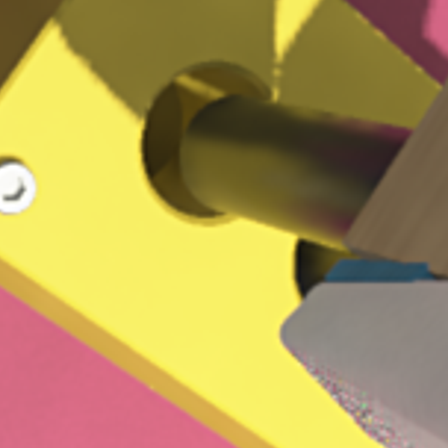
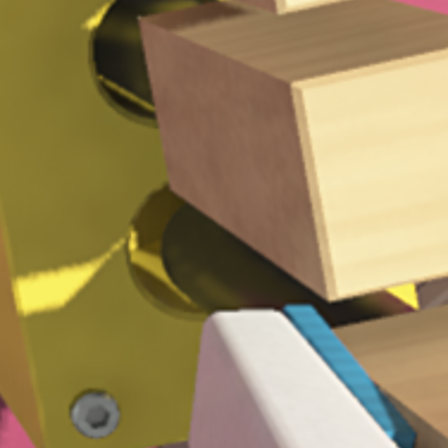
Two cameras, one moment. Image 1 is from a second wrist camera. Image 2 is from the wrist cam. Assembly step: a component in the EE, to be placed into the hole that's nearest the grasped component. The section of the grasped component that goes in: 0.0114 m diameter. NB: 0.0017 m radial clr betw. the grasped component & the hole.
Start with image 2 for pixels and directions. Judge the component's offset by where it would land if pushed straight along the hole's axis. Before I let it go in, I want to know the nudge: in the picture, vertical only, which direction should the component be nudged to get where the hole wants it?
Down

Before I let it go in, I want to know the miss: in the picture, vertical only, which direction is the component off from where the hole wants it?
Up

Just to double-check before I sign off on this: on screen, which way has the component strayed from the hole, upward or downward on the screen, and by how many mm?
Upward, 1 mm
